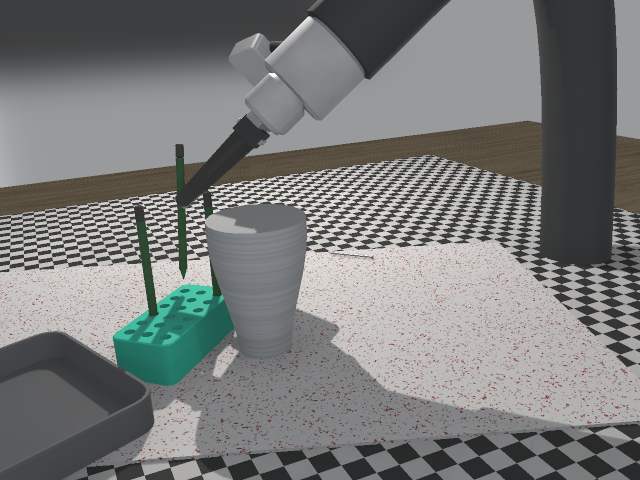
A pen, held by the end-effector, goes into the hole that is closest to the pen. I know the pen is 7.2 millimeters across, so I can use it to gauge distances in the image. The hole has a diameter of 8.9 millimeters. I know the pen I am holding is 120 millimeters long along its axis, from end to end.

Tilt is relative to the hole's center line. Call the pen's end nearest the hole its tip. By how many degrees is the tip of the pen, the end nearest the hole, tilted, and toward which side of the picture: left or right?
5° to the left

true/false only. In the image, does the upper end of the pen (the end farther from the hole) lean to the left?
false

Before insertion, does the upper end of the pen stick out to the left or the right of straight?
right

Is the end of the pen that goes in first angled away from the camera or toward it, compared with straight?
toward

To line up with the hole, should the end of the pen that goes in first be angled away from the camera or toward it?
away
